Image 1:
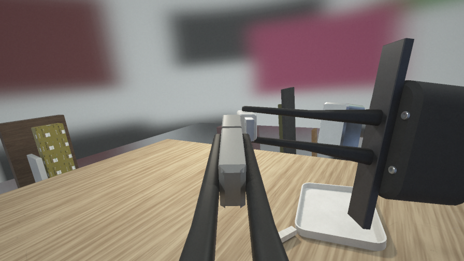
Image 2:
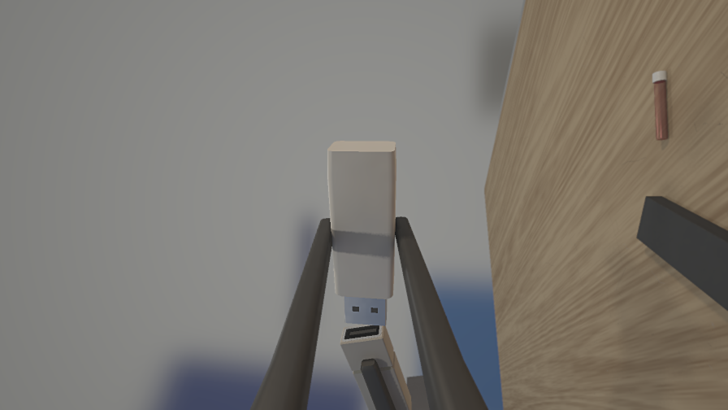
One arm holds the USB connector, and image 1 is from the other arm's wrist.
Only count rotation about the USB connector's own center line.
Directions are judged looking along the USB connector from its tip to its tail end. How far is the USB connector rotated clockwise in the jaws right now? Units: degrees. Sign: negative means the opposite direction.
-7.5
